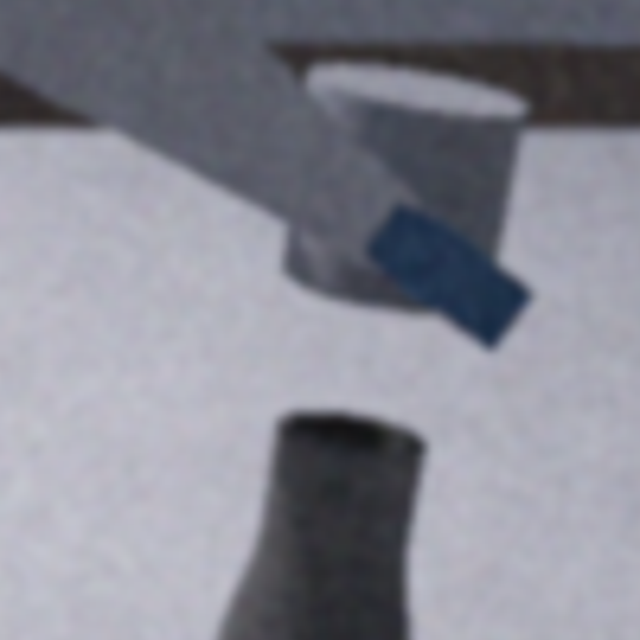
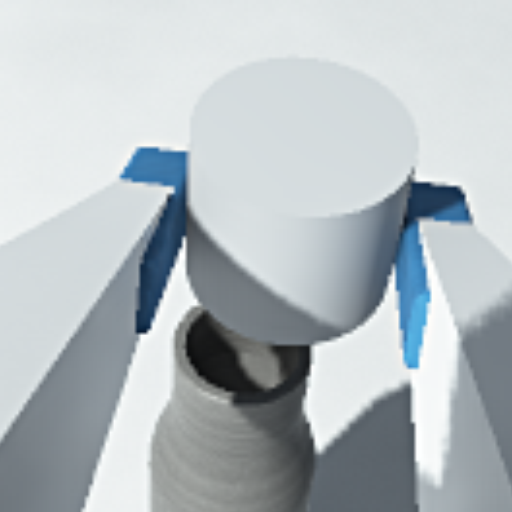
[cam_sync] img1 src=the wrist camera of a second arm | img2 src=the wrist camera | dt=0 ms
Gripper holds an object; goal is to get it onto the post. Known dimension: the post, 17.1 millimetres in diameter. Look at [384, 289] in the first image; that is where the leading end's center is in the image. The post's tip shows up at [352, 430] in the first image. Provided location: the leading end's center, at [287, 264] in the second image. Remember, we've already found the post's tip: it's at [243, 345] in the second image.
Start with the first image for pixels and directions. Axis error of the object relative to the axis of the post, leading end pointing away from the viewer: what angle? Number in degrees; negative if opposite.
0
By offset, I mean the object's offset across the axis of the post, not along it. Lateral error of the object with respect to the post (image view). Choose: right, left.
Right
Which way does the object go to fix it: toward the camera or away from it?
Away from the camera, 4.0 mm.
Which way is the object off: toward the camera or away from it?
Toward the camera, 4.0 mm.
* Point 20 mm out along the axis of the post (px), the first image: [382, 246]
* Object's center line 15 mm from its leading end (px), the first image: [409, 144]
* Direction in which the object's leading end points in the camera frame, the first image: [-0.15, 0.88, 0.45]
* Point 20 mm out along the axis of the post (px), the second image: [253, 238]
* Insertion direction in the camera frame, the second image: [-0.07, 0.76, 0.64]
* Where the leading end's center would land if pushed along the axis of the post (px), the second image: [276, 350]
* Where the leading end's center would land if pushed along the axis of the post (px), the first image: [359, 441]
